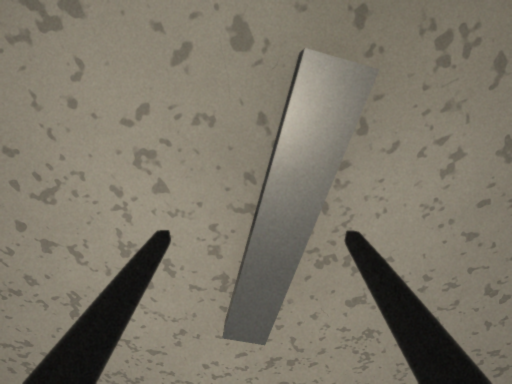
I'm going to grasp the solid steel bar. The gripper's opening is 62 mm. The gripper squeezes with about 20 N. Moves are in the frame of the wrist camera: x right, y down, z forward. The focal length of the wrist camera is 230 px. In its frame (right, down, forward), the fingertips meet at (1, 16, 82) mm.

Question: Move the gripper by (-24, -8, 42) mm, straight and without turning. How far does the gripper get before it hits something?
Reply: About 39 mm

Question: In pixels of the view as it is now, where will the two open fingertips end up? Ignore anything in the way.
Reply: (154, 205) and (269, 205)

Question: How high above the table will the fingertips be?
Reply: 3 mm
